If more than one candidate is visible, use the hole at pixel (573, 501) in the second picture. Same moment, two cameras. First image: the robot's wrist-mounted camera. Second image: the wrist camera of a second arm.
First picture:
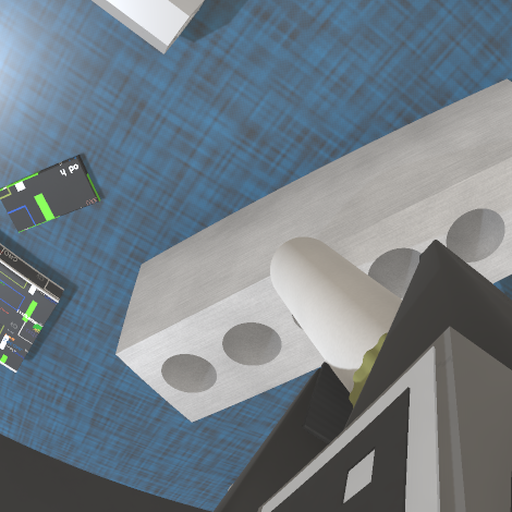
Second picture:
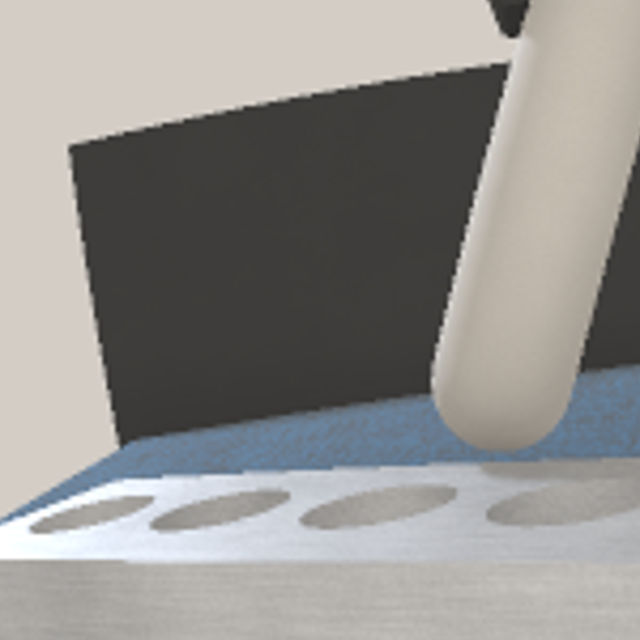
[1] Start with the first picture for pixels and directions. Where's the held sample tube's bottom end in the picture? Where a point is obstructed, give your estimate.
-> (295, 262)
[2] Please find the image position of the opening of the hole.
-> (398, 274)
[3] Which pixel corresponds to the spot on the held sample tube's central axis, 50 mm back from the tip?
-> (340, 308)
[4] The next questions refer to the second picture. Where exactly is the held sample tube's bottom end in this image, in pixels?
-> (485, 447)
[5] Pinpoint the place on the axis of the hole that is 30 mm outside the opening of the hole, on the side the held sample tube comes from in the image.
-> (544, 292)
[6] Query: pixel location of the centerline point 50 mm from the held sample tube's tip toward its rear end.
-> (558, 163)
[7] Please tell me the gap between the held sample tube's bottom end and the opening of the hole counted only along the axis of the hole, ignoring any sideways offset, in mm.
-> 2.3 mm
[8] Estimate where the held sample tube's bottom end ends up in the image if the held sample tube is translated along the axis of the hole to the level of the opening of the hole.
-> (487, 460)
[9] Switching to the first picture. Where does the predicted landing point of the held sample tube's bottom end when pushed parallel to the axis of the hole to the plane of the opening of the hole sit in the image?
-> (295, 259)
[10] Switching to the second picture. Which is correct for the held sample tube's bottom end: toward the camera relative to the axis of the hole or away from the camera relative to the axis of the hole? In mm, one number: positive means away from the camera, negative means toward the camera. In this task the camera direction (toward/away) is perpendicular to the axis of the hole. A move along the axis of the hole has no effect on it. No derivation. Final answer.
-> 39.9
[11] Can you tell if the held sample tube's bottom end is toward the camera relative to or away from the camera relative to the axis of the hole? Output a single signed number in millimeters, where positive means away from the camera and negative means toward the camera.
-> 39.9
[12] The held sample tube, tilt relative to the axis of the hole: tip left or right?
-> left
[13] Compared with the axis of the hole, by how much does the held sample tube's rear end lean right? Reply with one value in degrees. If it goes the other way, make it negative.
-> 22
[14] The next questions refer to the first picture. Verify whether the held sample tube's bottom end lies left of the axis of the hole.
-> yes
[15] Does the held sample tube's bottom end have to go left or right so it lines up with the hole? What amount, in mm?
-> right, 36.9 mm
